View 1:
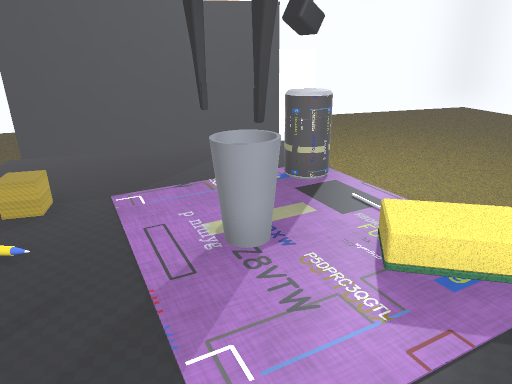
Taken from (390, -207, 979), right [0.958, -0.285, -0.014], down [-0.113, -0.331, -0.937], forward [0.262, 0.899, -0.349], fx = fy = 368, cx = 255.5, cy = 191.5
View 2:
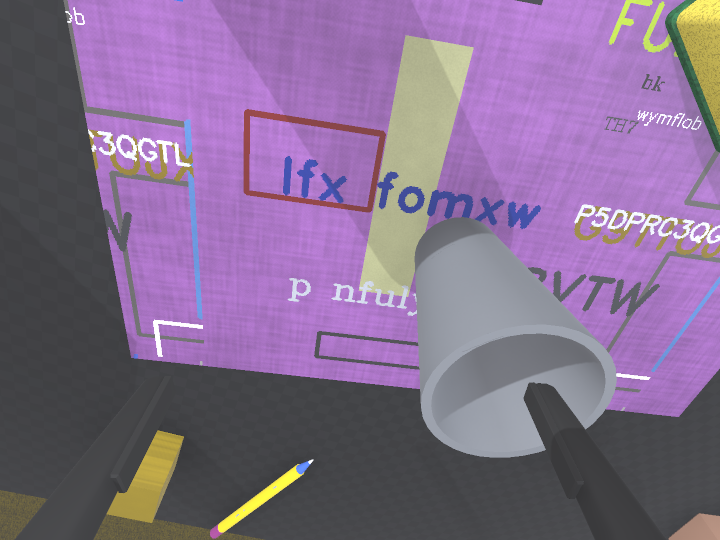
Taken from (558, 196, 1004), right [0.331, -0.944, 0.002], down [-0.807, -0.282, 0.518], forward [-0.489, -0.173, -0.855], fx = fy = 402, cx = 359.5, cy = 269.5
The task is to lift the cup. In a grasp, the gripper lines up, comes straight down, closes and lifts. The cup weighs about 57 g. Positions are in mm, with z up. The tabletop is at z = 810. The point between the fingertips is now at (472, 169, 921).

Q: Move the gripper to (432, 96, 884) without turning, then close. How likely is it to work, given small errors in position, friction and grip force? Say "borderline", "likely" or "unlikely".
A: unlikely
